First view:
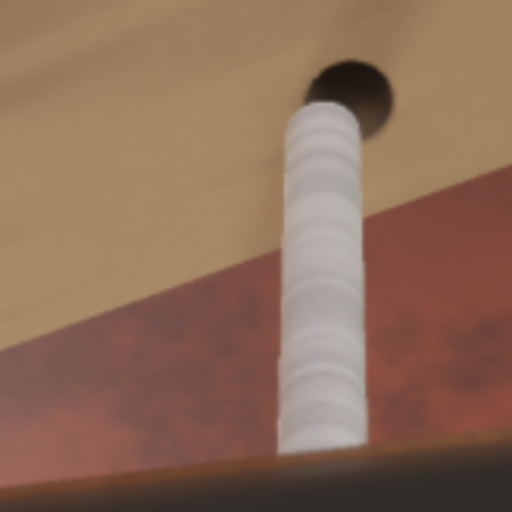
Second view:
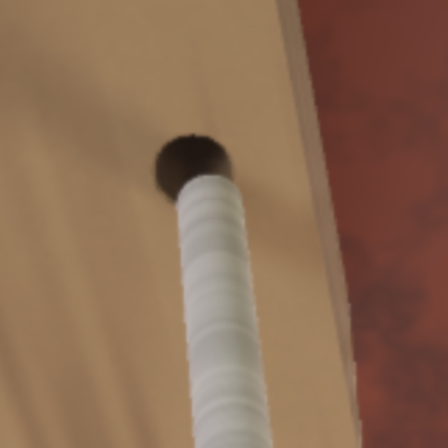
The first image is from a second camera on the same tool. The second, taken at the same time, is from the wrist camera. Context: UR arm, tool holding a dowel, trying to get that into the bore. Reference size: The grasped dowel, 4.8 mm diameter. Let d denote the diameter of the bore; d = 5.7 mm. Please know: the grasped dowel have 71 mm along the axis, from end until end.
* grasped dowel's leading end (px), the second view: (209, 204)

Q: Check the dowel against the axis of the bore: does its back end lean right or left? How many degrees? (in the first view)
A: 1° left

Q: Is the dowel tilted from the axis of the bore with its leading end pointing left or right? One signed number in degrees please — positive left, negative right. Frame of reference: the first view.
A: -1
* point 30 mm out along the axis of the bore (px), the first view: (364, 374)
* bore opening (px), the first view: (349, 104)
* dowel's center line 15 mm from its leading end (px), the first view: (322, 273)
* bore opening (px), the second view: (193, 171)
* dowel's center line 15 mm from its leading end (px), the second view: (221, 322)

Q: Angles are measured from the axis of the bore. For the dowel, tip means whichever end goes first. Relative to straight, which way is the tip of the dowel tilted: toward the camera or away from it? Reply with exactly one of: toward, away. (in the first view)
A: toward

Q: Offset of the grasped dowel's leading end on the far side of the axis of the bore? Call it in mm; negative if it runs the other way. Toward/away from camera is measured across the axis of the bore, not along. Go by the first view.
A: 1

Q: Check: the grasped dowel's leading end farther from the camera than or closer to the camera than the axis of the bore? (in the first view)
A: farther
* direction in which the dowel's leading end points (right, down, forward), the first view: [0.04, -0.77, 0.64]
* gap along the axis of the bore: 1 mm
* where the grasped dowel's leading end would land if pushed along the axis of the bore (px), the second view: (209, 196)
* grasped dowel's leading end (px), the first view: (322, 135)
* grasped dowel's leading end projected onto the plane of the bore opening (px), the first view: (322, 126)
